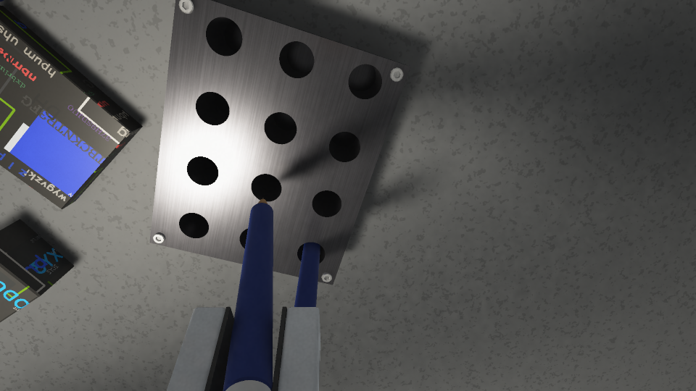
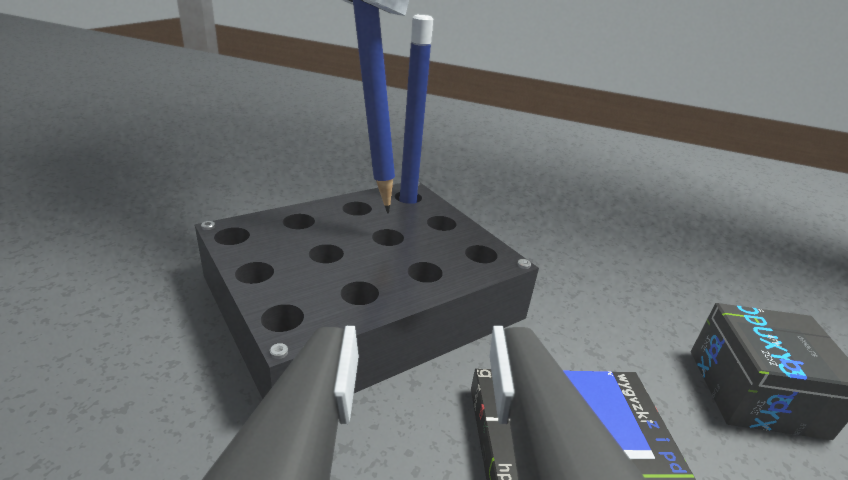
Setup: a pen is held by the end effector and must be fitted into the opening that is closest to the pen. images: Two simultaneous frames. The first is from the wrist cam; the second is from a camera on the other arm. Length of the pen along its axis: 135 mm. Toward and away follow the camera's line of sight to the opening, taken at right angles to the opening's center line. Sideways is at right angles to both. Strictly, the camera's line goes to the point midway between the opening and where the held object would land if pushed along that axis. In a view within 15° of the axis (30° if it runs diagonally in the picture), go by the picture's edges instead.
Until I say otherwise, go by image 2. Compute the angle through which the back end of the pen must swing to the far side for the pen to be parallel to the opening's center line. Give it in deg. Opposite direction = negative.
-4

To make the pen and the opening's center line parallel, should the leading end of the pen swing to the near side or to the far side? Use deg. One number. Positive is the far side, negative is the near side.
4

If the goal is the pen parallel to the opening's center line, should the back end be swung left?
no

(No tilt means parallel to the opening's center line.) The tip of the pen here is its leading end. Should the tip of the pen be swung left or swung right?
It should be swung left.

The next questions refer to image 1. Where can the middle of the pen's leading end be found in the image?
(263, 198)

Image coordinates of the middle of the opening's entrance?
(266, 188)

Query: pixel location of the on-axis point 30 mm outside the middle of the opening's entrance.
(255, 211)

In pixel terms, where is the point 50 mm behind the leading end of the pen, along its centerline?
(259, 242)

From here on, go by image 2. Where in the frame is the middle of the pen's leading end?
(388, 213)

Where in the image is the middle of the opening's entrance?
(388, 237)

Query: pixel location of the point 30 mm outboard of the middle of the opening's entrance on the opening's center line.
(391, 186)

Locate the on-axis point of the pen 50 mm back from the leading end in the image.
(377, 117)

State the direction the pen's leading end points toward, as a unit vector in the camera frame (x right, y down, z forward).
[0.06, 0.88, 0.47]

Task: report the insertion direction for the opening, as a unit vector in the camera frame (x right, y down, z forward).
[-0.09, 0.85, 0.52]

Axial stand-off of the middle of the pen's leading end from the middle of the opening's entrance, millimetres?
14.5 mm

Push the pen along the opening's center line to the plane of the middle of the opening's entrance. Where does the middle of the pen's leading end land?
(386, 236)

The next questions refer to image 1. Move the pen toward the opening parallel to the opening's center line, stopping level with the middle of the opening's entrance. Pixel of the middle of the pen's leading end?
(267, 187)

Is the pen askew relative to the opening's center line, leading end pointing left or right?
left

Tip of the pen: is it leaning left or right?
Left.
